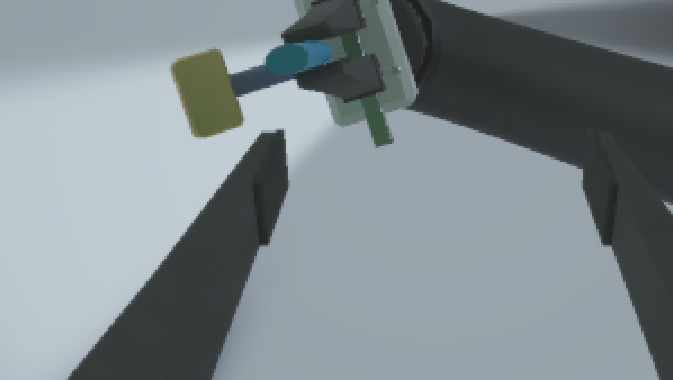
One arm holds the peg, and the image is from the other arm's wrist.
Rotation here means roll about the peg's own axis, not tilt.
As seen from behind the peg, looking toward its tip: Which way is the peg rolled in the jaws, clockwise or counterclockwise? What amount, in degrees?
Counterclockwise, 5°
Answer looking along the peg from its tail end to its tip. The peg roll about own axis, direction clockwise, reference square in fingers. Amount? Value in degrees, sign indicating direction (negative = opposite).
-5
